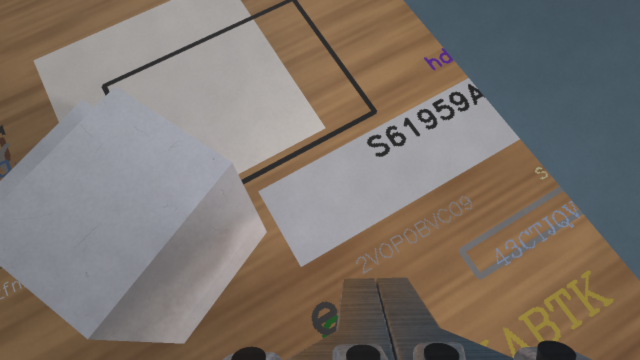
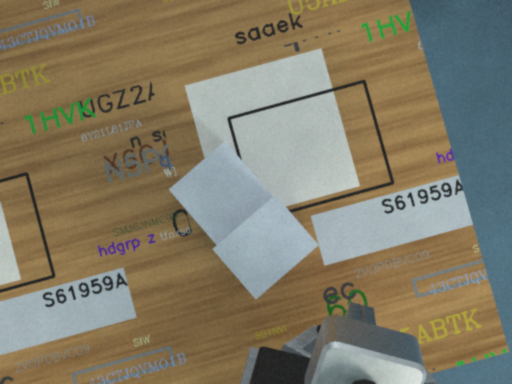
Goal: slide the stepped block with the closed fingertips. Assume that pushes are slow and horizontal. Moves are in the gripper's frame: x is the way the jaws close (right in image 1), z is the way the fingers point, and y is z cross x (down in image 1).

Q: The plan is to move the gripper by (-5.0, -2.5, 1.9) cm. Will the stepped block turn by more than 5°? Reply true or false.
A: true

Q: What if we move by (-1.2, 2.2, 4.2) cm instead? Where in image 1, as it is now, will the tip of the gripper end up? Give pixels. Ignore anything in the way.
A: (317, 304)

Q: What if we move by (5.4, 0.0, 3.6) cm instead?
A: (554, 237)

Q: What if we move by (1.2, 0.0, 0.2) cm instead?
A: (432, 307)

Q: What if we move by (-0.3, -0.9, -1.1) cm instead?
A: (365, 300)
